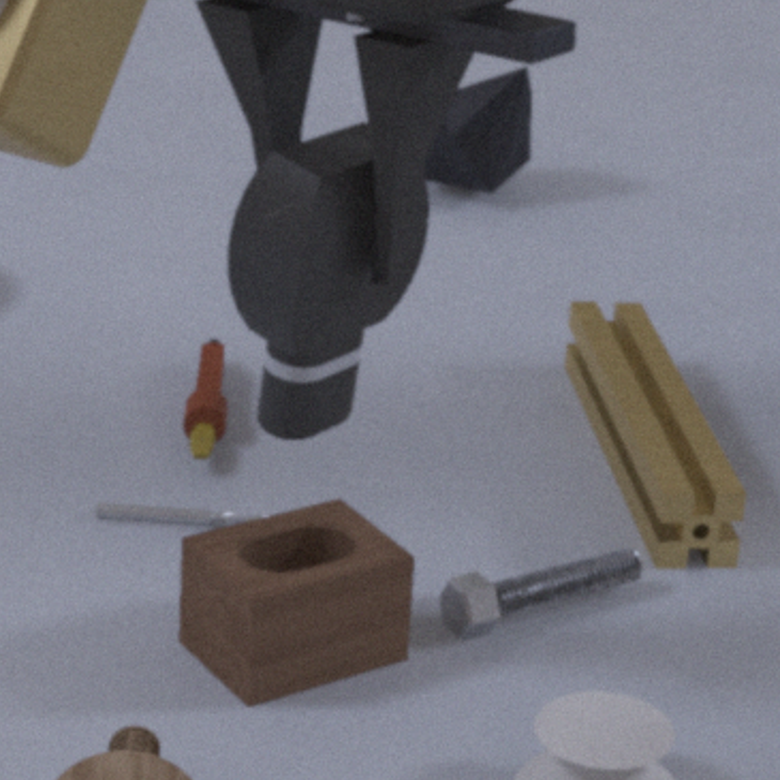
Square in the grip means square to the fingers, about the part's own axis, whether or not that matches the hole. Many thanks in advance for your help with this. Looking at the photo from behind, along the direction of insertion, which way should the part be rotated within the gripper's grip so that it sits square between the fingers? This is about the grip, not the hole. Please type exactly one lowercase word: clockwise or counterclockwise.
counterclockwise
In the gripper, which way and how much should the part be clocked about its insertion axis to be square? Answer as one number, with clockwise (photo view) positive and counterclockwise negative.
-6°
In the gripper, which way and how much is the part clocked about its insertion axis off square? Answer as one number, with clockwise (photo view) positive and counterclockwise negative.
6°
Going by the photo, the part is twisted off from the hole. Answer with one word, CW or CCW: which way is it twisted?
CCW
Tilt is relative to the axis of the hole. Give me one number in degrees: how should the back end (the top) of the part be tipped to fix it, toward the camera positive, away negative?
-7°
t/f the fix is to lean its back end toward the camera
false
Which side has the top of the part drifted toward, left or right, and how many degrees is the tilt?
Right, 4°
